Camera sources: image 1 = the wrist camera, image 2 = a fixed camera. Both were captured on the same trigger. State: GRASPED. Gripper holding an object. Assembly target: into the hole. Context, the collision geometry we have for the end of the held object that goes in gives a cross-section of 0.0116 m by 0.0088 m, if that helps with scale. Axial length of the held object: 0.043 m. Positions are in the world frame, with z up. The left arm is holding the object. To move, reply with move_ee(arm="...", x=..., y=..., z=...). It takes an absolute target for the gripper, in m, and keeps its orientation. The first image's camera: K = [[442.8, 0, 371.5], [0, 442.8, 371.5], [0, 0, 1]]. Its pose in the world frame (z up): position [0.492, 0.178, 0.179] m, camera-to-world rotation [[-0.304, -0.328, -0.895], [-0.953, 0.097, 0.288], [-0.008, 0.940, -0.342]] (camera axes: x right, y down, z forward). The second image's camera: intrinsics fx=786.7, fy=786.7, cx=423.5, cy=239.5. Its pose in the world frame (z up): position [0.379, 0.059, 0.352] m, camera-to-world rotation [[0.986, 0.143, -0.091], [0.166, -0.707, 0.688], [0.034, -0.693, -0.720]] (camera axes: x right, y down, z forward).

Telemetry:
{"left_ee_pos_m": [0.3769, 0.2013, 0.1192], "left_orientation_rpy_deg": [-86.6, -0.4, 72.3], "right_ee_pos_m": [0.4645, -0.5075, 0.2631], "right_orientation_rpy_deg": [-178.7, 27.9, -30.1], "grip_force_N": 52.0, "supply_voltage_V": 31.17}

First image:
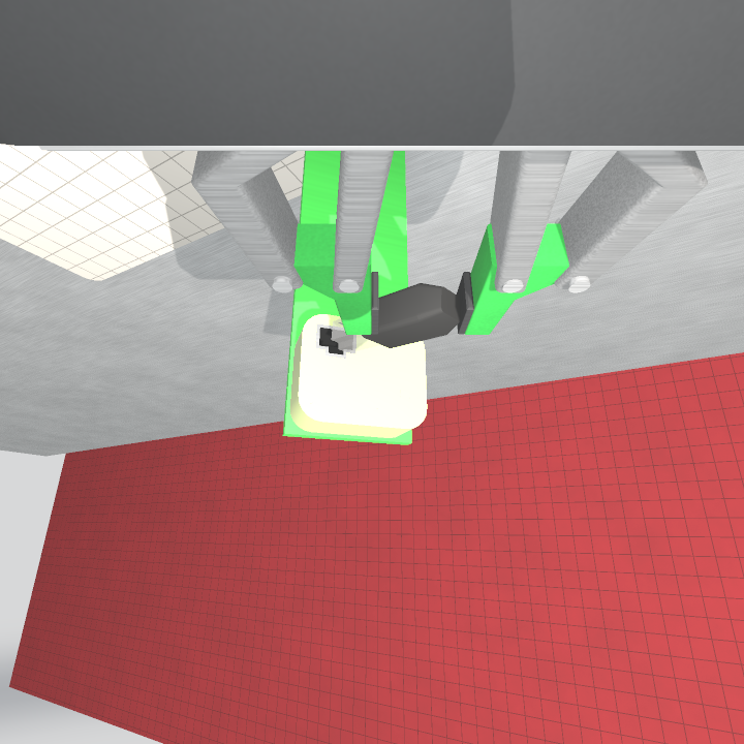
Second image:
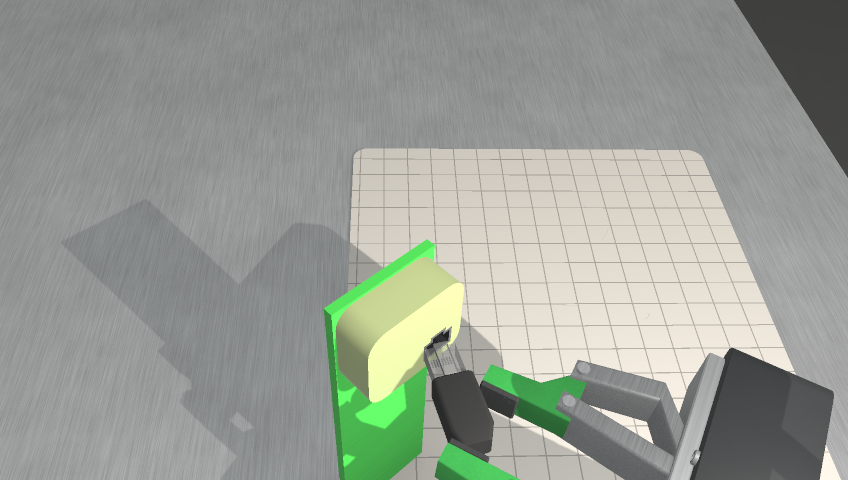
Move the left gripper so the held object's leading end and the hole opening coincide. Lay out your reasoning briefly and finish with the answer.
Now at [0.3769, 0.2013, 0.1192]
Move by [-0.0013, 0.0033, 0.0001]
x: 0.3769 - 0.0013 = 0.3756
y: 0.2013 + 0.0033 = 0.2046
z: 0.1192 + 0.0001 = 0.1193
=> move_ee(arm="left", x=0.3756, y=0.2046, z=0.1193)
